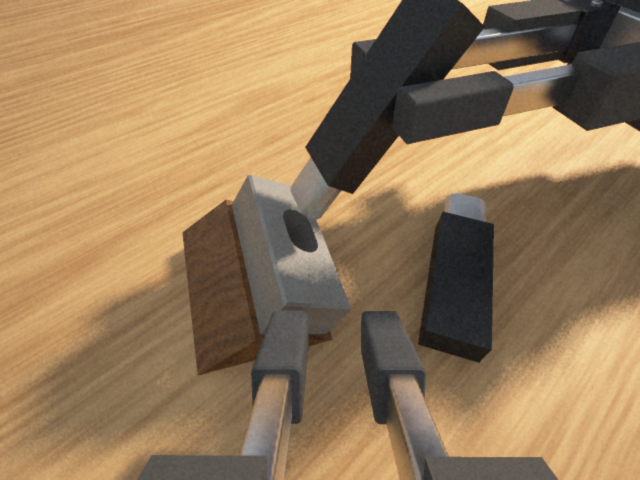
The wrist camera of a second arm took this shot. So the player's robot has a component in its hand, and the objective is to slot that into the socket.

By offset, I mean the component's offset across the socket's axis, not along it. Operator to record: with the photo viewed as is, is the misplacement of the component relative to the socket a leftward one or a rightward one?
Leftward

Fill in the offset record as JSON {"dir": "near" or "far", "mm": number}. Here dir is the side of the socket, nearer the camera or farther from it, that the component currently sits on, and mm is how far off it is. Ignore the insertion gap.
{"dir": "far", "mm": 3.2}

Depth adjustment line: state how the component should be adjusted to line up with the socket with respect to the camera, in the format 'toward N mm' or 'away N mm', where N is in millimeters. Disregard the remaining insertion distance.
toward 3.2 mm

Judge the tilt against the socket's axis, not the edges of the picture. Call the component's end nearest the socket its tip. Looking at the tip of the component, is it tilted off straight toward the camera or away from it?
Toward

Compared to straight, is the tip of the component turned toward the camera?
Yes
